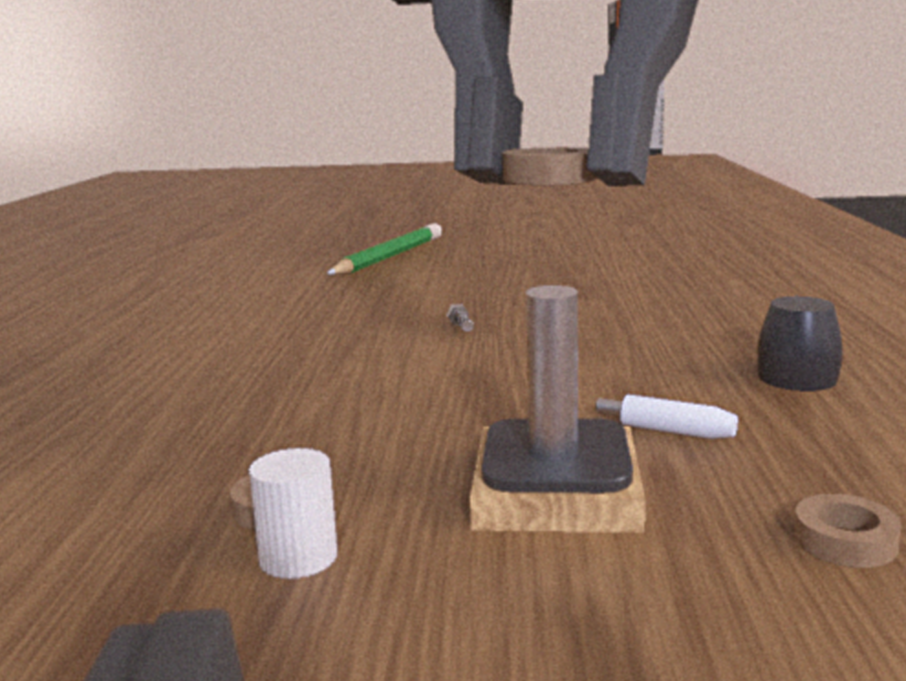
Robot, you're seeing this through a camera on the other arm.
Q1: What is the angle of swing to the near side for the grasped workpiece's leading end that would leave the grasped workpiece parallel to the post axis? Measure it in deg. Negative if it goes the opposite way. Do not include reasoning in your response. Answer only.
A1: 0

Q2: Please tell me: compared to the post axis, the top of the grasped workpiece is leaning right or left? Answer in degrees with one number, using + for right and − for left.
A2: 0

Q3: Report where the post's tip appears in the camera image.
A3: (551, 291)

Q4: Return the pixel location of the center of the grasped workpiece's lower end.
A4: (550, 179)

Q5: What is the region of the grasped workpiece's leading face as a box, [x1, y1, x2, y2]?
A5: [503, 173, 597, 185]

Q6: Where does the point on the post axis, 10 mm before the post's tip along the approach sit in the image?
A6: (551, 256)

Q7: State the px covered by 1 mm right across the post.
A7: 3.6

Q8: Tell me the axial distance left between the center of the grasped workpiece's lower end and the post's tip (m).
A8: 0.0314 m

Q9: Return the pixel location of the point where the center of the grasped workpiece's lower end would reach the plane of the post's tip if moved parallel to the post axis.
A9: (551, 292)

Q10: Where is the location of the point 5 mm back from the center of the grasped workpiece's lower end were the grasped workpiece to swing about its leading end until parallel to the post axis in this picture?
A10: (550, 160)

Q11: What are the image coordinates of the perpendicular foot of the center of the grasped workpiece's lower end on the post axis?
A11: (550, 179)
